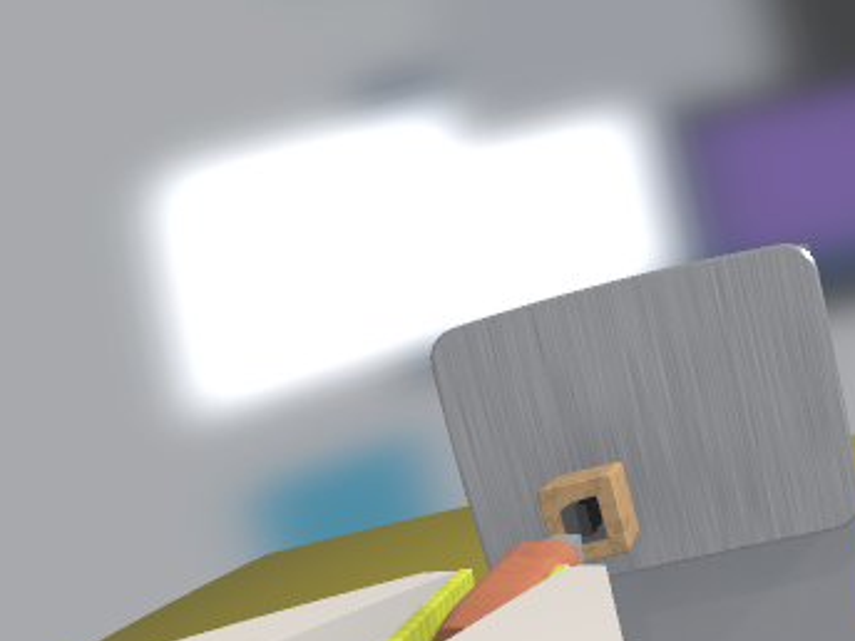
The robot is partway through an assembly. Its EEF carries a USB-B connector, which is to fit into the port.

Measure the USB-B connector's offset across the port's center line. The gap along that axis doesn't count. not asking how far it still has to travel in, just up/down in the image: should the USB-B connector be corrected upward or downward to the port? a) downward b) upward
b
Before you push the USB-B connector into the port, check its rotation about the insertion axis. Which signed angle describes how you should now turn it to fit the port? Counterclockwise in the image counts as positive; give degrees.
+11°
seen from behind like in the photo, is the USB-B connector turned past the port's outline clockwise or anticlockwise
clockwise
